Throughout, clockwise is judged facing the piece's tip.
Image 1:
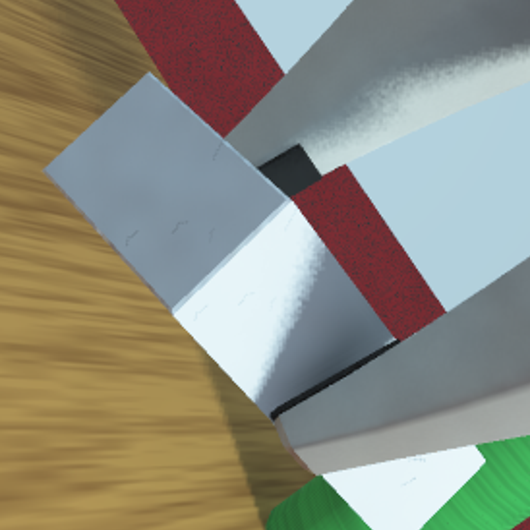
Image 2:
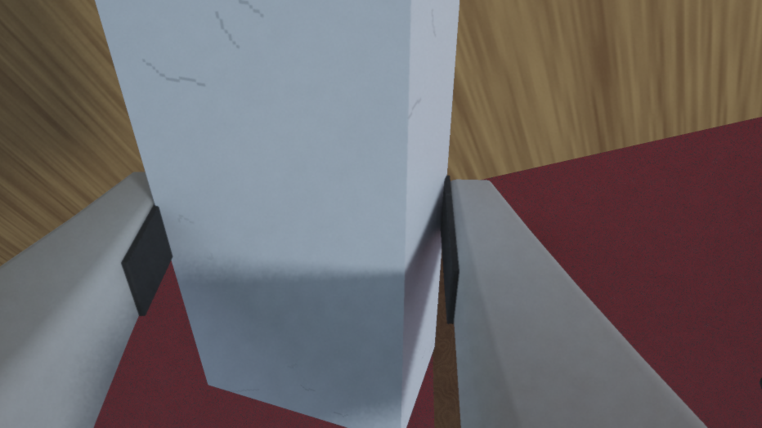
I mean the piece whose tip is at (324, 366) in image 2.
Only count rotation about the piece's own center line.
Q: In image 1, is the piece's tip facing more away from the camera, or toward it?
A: toward
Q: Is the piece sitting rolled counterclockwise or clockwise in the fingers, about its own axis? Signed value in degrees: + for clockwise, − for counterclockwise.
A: -17
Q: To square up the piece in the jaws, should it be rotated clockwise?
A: yes
